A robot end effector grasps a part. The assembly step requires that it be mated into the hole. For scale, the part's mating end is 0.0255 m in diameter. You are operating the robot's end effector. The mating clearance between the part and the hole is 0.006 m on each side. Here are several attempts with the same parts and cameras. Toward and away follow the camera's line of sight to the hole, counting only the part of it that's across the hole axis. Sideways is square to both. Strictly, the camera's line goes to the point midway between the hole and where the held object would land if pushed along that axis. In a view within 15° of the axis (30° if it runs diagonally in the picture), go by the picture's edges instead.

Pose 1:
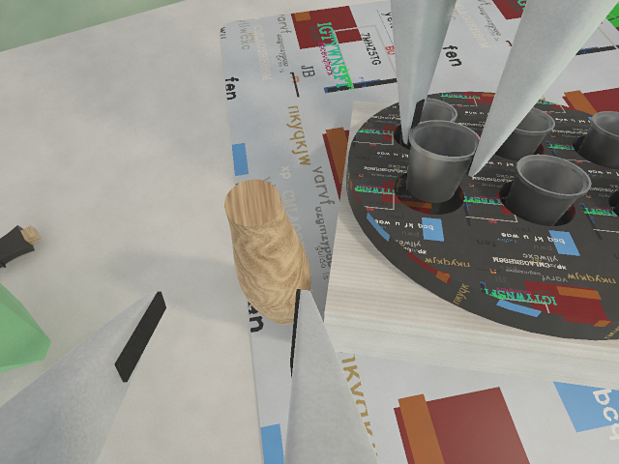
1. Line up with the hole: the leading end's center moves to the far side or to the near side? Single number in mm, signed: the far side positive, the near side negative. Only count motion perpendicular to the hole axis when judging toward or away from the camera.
0.0

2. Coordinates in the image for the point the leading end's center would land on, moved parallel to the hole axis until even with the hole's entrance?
(428, 191)

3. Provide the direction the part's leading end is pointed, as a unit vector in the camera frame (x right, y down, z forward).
[-0.01, 0.68, 0.73]

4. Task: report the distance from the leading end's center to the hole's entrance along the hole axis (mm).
2.8 mm

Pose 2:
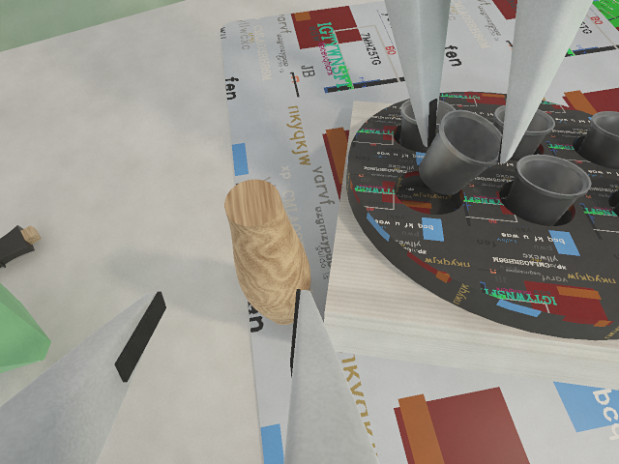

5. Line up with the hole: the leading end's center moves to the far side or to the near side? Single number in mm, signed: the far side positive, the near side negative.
-6.7

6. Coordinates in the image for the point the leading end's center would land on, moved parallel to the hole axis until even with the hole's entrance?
(437, 185)

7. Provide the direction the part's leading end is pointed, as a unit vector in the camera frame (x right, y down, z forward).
[-0.22, 0.47, 0.85]

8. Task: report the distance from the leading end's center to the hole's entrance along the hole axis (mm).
6.9 mm

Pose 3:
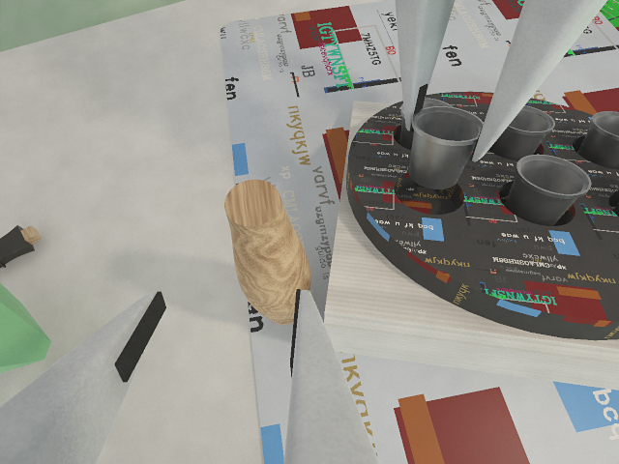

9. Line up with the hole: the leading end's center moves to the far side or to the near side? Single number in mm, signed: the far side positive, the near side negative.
-4.0

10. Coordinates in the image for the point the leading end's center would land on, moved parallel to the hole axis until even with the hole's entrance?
(429, 186)

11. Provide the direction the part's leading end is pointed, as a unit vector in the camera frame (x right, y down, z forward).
[-0.01, 0.68, 0.73]

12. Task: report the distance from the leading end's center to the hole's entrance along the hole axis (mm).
8.3 mm

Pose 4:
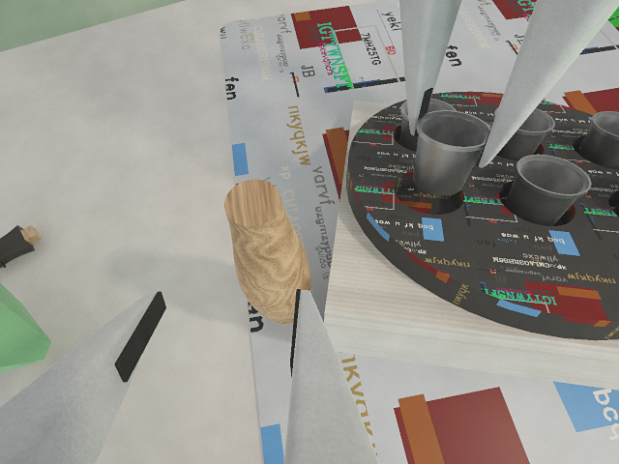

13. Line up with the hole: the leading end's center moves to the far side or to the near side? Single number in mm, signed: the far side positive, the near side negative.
1.3

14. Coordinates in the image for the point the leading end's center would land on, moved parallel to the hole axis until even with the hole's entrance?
(433, 193)

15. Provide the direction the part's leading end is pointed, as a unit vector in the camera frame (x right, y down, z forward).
[-0.01, 0.68, 0.73]

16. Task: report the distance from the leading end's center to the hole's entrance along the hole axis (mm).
9.3 mm

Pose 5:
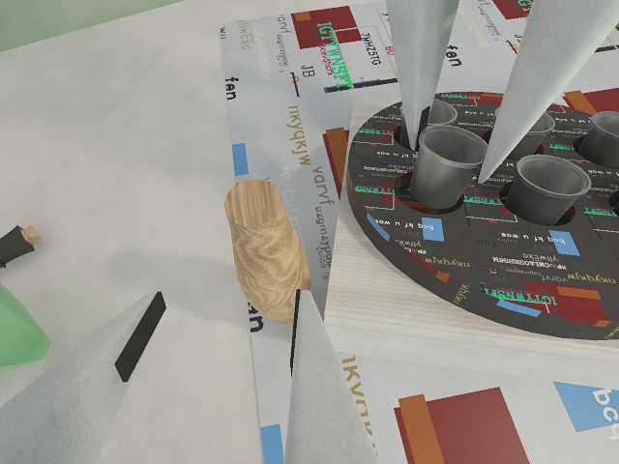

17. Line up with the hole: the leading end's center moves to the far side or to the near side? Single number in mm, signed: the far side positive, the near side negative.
3.1

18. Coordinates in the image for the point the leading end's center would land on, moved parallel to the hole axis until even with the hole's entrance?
(432, 195)

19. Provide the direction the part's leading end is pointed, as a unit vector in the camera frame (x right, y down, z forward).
[-0.10, 0.68, 0.73]

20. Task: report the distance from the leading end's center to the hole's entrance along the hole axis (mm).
2.3 mm

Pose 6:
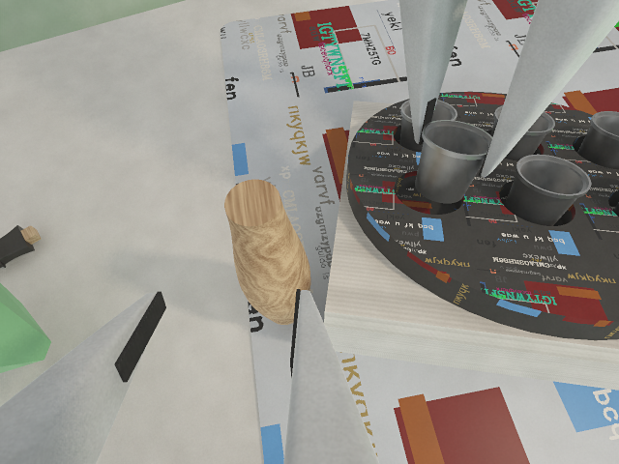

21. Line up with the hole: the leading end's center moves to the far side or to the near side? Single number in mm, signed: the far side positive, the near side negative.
1.6

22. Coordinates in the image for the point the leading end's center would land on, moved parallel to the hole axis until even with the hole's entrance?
(436, 195)

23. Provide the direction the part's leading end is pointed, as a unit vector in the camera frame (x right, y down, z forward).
[-0.07, 0.71, 0.70]

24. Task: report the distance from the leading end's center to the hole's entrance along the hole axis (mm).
4.8 mm

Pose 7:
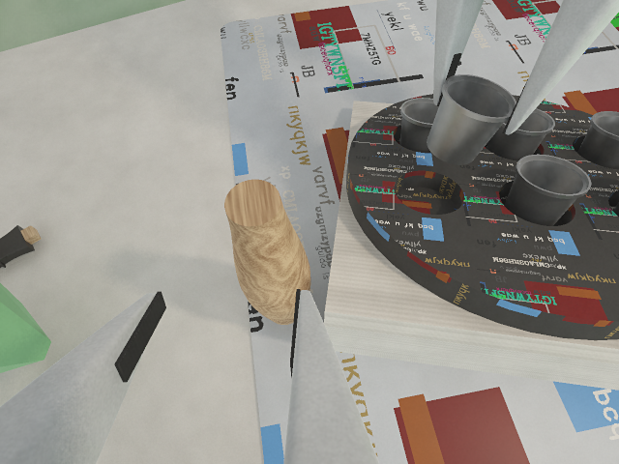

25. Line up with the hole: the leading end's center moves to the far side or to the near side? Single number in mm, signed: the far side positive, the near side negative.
-9.8

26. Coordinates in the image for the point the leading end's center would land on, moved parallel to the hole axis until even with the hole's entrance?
(439, 182)

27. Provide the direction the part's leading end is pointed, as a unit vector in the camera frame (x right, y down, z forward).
[-0.14, 0.58, 0.80]

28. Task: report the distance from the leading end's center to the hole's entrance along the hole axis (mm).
22.5 mm
